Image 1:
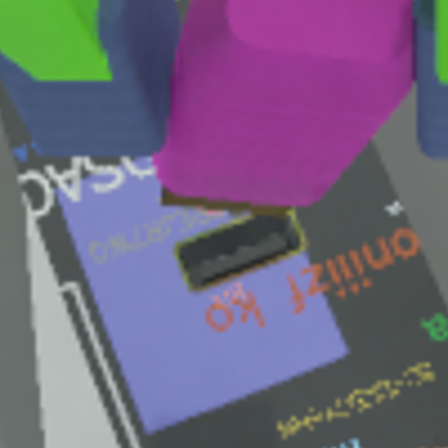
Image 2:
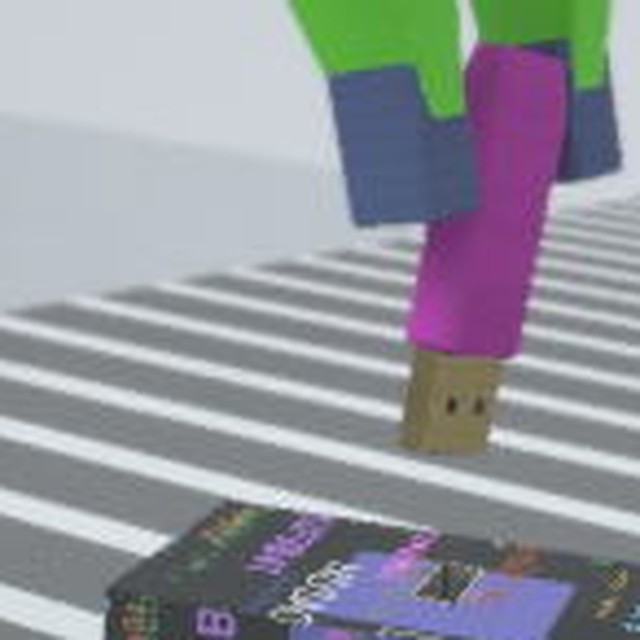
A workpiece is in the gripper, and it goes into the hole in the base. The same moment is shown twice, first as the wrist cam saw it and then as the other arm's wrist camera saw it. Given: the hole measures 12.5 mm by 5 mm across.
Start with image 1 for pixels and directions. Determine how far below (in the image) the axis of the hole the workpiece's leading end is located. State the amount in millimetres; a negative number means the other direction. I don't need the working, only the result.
-2
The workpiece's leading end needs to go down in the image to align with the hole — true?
Yes
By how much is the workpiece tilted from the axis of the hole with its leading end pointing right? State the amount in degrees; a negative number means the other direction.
-9.9
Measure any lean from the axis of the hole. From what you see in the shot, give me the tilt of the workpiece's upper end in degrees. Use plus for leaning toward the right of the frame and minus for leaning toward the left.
9.9°
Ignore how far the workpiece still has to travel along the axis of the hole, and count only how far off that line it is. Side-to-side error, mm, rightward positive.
-1 mm
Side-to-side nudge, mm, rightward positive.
1 mm
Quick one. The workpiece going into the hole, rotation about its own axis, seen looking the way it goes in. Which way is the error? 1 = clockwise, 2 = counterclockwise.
1
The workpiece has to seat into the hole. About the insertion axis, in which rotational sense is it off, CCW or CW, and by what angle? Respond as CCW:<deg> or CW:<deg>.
CW:24.8
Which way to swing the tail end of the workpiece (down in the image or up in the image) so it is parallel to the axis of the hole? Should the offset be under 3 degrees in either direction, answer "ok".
ok
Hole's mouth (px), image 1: [239, 247]
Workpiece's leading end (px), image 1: [224, 188]
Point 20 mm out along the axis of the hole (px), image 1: [230, 200]
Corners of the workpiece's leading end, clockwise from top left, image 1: [163, 158], [289, 171], [287, 217], [159, 205]
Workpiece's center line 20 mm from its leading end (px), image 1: [255, 129]
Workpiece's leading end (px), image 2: [441, 449]
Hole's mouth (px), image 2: [448, 582]
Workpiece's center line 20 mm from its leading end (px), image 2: [474, 283]
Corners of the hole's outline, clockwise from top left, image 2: [442, 563], [481, 569], [455, 603], [414, 596]
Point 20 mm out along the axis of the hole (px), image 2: [461, 424]
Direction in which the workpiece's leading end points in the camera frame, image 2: [-0.20, 0.97, 0.16]
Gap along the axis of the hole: 17 mm
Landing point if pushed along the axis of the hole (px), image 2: [432, 579]
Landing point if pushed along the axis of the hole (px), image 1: [232, 228]
